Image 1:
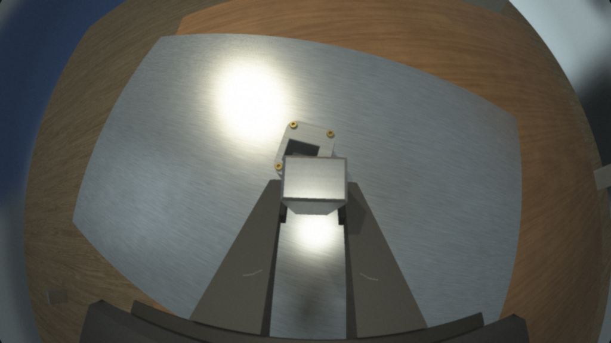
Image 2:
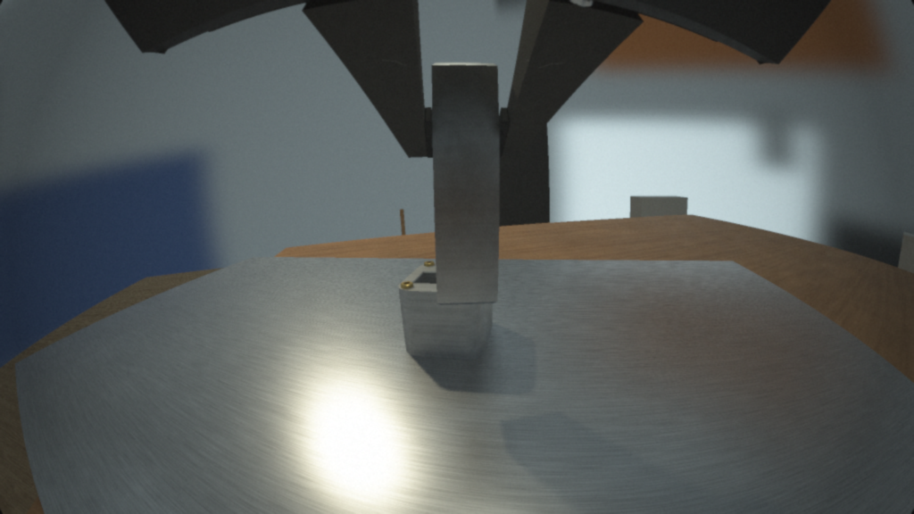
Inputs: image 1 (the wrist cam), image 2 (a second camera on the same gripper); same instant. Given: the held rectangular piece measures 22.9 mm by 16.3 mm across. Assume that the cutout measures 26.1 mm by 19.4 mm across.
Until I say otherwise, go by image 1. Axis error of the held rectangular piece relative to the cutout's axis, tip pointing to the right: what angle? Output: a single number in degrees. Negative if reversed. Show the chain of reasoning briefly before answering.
Tip at (311, 204)
50 mm back along its center line: (312, 194)
If it were straight, that would be at (309, 192)
The difference has a component of 3.3 px to the right
At about 1.93 px/mm, that's 3.3 / 1.93 = 1.7 mm
Its upper end leans asin(1.7 / 50) = 2° that way, so its tip points to the left
=> -2
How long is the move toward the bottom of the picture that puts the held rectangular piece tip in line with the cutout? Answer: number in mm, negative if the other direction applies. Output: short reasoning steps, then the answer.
Tip at (311, 204), cutout at (301, 153)
Gap along the axis ≈ 4.3 mm
Pushed straight in, it lands at (311, 204)
Its miss has a component of 52.1 px toward the bottom of the picture
Scale that way ≈ 1.23 px/mm
Offset = 52.1 / 1.23 = 42.4 mm
=> -42.4
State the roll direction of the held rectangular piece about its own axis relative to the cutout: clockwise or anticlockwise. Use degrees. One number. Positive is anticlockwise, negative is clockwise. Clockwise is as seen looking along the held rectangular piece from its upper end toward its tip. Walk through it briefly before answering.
Across its tip, its midline runs from (297, 203) to (325, 204)
Matched to the cutout, that would run from (298, 200) to (324, 207)
So it's rolled about 14° anticlockwise
=> 14
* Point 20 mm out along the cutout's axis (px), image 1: (299, 143)
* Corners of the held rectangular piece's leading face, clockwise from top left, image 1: (298, 194), (325, 195), (325, 213), (297, 212)
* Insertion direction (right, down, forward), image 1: [0.05, 0.27, 0.96]
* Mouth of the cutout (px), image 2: (441, 277)
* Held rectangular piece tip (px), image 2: (466, 297)
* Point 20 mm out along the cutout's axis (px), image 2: (439, 240)
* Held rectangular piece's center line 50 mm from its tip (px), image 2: (465, 170)
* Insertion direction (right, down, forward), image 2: [0.05, 0.97, 0.25]
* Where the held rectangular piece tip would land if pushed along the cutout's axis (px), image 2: (466, 307)
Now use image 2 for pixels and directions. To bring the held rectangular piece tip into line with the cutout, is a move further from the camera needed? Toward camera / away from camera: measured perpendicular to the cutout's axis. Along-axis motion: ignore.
Yes
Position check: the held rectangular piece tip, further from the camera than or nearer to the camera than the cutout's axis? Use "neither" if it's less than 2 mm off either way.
Nearer
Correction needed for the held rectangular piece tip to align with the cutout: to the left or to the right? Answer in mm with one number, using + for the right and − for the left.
-10.5
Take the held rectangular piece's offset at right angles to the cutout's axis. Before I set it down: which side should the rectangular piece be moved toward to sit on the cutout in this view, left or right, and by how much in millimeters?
Left, 10.5 millimeters
